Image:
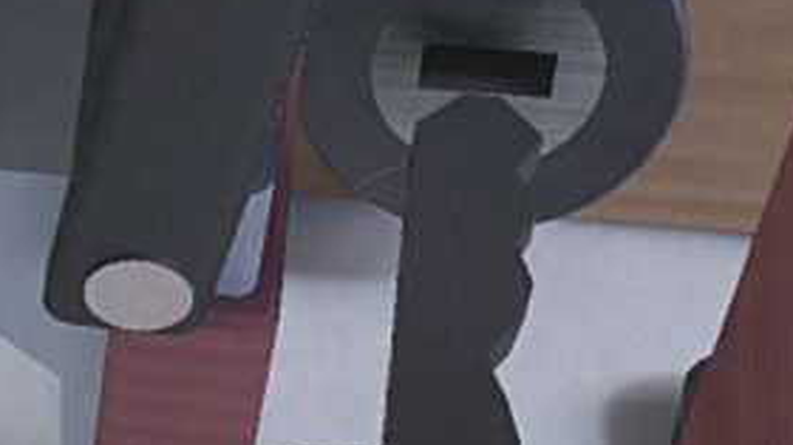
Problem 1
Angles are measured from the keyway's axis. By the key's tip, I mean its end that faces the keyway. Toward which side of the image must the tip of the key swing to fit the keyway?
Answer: Left

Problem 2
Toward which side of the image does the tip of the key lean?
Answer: Right

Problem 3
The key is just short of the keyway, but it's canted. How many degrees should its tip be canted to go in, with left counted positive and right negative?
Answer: +3.8°

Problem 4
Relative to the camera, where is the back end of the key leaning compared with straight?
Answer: Away from the camera
